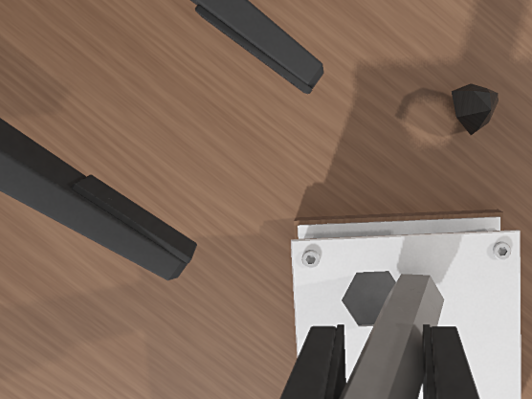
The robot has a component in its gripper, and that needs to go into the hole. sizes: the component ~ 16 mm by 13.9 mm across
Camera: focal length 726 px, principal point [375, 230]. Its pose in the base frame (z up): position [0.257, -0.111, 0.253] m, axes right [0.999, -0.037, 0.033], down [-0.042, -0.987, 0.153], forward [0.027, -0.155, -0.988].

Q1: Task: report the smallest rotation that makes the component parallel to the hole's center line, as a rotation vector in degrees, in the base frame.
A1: [-7, 13, 0]
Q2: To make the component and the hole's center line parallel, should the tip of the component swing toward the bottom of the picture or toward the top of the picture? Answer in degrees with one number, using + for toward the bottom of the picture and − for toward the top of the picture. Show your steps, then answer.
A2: Tip at [415, 297]
50 mm back along its center line: [384, 382]
If it were straight, that would be at [436, 355]
The difference has a component of 29.1 px toward the bottom of the picture
At about 4.52 px/mm, that's 29.1 / 4.52 = 6.4 mm
Its tail end leans asin(6.4 / 50) = 7° that way, so its tip points toward the top of the picture
=> +7
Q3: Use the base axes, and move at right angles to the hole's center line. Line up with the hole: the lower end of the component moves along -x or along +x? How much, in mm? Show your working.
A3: Move right ≈ -11.5 mm, along [1.00, -0.04, 0.00]
Move toward the bottom of the picture ≈ 2.0 mm, along [-0.04, -1.00, 0.00]
x: -11.5 × 1.0 + 2.0 × -0.04 = -11.6 mm
=> -x, 11.6 mm
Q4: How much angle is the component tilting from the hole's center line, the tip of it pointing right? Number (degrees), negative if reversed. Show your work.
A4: Tip at [415, 297]
50 mm back along its center line: [384, 382]
If it were straight, that would be at [436, 355]
The difference has a component of 51.5 px left
At about 4.71 px/mm, that's 51.5 / 4.71 = 10.9 mm
Its tail end leans asin(10.9 / 50) = 13° that way, so its tip points right
=> +13
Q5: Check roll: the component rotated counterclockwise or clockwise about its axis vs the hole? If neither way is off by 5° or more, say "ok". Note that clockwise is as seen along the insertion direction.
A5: ok
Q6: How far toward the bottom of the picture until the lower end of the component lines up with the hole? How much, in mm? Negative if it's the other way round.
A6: +2.0
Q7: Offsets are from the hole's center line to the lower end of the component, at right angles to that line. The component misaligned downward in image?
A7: No
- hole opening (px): [373, 299]
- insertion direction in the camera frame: [-0.03, -0.15, 0.99]
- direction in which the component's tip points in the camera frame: [0.19, -0.28, 0.94]
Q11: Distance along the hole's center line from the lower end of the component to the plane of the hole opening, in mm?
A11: Unclear from nearly end-on: roughly 0 to 14 mm. A side view would help.
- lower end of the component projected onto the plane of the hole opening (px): [413, 291]
